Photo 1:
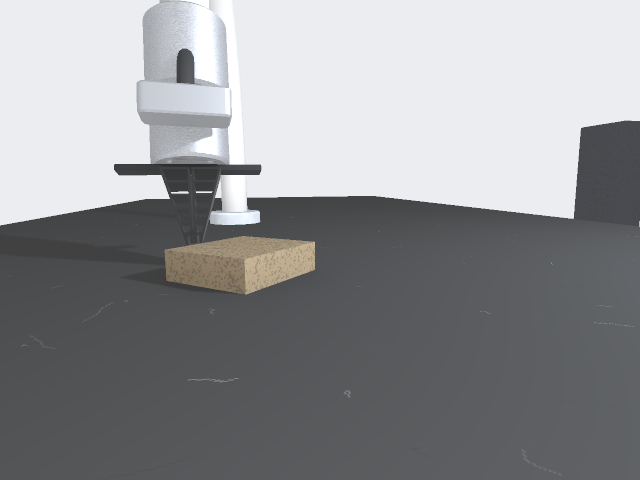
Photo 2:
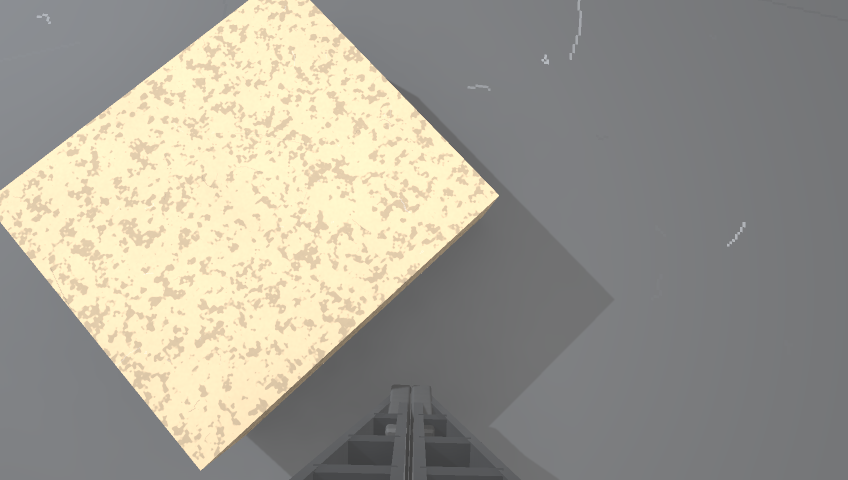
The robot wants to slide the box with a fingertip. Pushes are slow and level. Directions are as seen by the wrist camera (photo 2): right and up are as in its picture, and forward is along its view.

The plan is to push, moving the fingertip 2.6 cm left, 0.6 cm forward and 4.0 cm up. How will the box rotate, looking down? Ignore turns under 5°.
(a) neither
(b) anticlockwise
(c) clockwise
a

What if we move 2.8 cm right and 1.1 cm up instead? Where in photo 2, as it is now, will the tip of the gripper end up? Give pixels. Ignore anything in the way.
(522, 378)

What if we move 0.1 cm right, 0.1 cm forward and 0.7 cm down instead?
(415, 447)
